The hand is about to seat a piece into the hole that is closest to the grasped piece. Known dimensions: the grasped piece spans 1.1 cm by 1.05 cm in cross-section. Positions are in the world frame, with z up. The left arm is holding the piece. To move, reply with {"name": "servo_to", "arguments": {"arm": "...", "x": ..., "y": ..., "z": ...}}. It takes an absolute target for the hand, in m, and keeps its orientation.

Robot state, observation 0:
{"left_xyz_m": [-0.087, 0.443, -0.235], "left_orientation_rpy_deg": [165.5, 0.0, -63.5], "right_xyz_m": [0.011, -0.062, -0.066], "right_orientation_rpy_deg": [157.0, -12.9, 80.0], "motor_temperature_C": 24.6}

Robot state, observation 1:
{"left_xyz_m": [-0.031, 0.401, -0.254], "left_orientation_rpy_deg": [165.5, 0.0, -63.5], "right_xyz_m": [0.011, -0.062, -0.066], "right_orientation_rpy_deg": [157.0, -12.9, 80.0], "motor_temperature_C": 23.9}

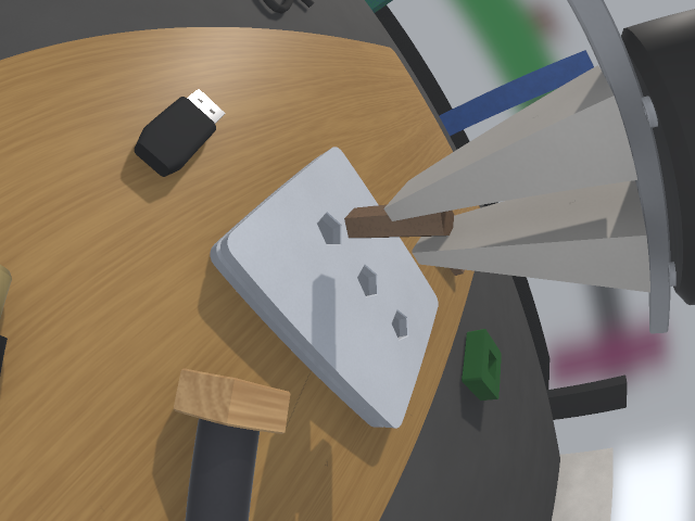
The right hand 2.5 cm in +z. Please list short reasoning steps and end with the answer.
Now at [0.011, -0.062, -0.066]
Move by [0.000, 0.000, 0.025]
x: 0.011 + 0.000 = 0.011
y: -0.062 + 0.000 = -0.062
z: -0.066 + 0.025 = -0.041
=> {"name": "servo_to", "arguments": {"arm": "right", "x": 0.011, "y": -0.062, "z": -0.041}}

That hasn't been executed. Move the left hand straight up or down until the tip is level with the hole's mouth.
{"name": "servo_to", "arguments": {"arm": "left", "x": -0.031, "y": 0.401, "z": -0.267}}
